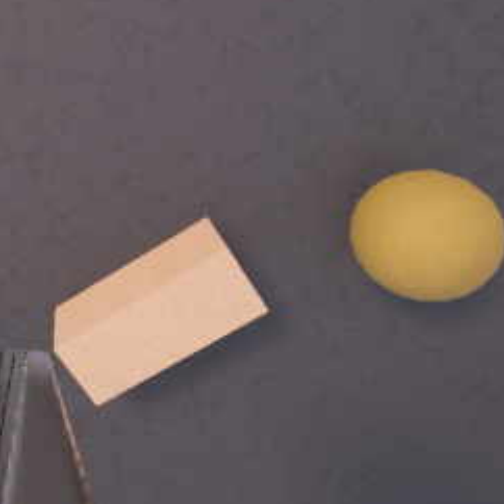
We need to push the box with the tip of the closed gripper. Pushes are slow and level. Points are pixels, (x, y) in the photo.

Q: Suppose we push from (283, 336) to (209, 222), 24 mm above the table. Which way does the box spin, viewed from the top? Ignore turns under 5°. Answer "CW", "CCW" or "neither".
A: CCW

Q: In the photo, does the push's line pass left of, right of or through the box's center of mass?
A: Right of it

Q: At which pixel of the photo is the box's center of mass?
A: (153, 309)

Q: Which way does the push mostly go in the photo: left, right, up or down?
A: up
